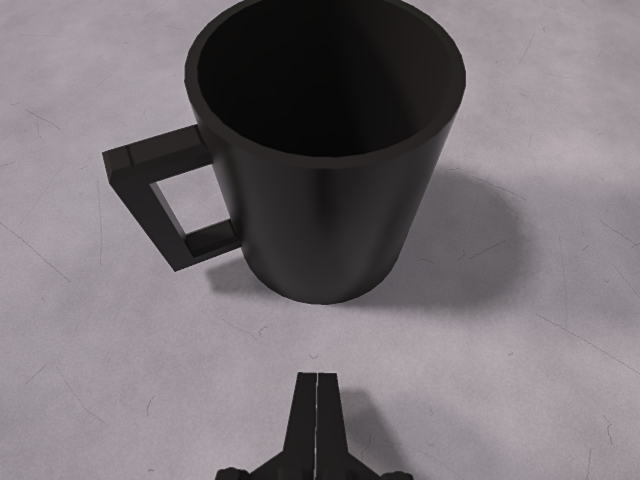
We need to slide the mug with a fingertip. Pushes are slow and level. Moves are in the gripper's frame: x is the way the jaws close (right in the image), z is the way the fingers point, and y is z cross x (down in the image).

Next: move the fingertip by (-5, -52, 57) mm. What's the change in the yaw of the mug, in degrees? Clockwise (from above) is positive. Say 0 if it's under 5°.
0

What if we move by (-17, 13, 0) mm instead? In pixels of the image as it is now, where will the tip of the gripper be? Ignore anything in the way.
(268, 425)

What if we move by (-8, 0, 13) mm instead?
(297, 370)
